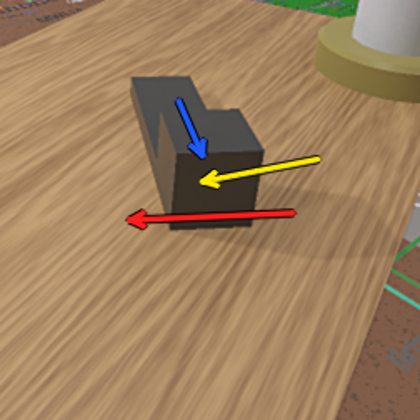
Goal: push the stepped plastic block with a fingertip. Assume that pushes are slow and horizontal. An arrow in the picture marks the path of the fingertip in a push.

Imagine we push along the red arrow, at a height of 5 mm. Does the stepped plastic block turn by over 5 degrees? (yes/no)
yes
